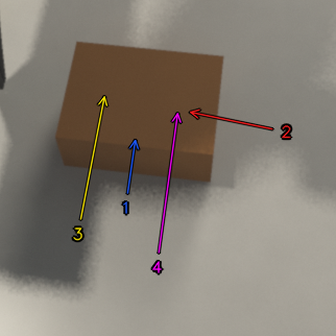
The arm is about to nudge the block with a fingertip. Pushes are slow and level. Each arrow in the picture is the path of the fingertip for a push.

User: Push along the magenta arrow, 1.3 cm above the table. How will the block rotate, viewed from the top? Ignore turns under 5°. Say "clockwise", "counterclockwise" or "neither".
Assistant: counterclockwise
